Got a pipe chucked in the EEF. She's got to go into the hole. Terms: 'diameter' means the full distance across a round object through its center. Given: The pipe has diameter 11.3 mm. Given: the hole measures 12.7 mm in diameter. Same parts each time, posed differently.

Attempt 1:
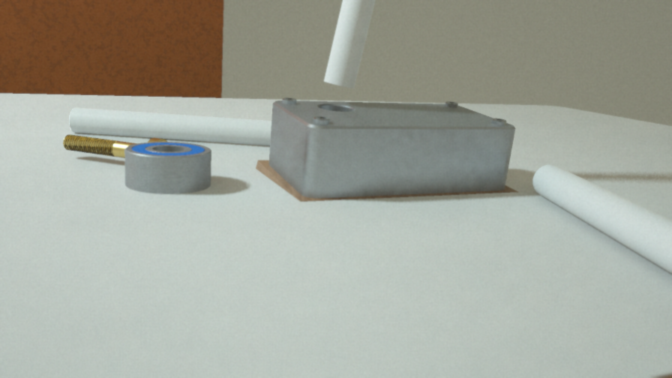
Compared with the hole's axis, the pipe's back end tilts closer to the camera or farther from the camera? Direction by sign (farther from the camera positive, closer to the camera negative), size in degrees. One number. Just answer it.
6
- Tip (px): [339, 84]
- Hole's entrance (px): [336, 107]

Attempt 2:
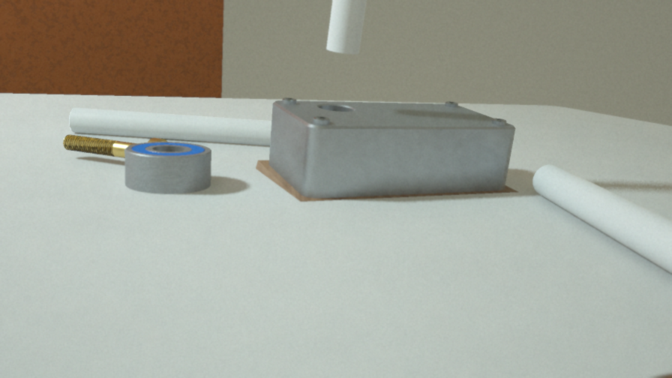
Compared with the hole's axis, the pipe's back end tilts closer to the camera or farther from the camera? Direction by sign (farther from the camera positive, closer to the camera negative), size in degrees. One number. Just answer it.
-2
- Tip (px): [342, 51]
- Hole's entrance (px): [336, 107]

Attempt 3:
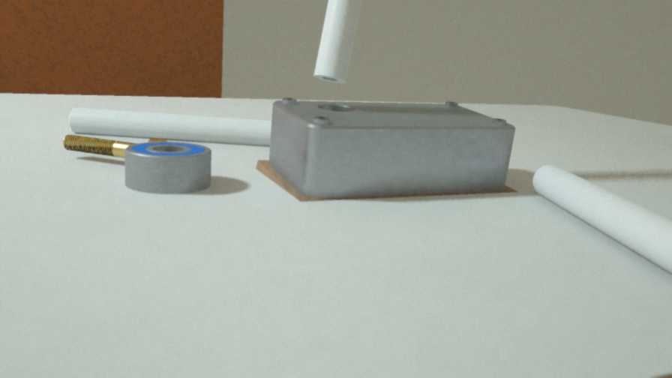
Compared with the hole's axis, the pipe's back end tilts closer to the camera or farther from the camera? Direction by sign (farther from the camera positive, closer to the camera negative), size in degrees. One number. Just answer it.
17
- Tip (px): [329, 79]
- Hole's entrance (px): [336, 107]

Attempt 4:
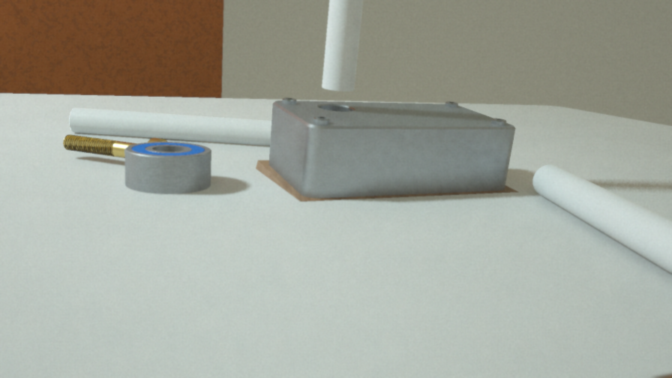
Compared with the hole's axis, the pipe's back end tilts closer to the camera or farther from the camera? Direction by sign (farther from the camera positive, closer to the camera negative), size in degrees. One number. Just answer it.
0
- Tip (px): [338, 88]
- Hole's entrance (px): [336, 107]

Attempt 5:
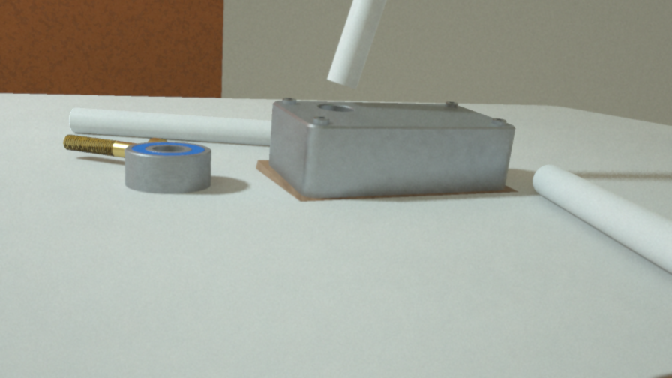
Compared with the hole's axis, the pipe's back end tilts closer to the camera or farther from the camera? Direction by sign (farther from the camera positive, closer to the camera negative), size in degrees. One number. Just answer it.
8
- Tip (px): [341, 84]
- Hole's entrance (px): [336, 107]

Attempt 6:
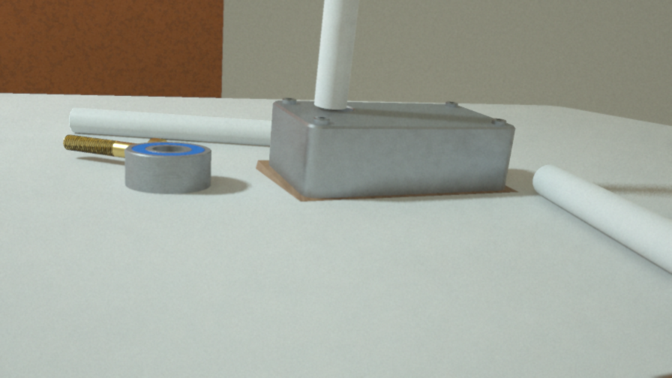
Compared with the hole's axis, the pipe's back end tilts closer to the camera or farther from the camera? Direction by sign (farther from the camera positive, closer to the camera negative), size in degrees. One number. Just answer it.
-2
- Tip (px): [330, 105]
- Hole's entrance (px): [336, 107]

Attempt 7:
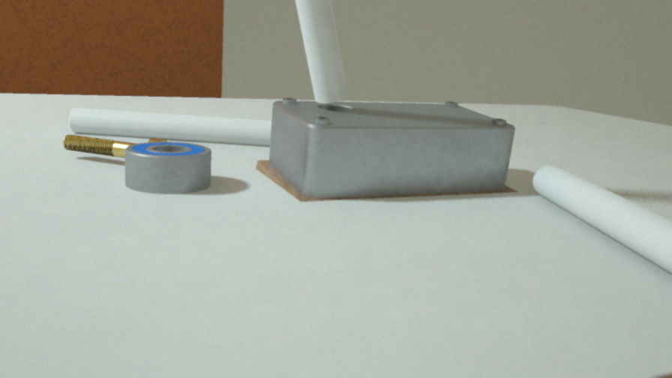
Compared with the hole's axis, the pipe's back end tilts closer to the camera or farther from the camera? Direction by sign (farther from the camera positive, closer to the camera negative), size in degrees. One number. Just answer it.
-11
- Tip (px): [331, 97]
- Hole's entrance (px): [336, 107]

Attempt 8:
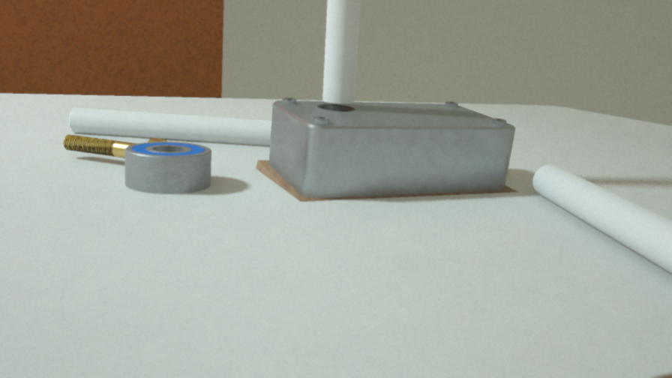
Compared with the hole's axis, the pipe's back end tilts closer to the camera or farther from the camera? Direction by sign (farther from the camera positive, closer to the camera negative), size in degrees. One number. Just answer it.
3
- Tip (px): [338, 101]
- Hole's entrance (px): [336, 107]
